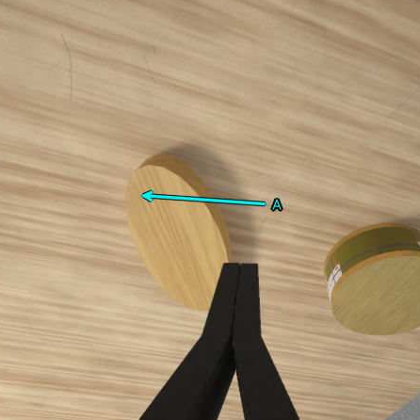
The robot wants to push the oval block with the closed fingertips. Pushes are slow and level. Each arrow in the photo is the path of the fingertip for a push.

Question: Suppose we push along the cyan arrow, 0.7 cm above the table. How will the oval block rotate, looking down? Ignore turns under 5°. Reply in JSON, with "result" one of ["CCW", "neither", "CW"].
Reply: {"result": "CCW"}
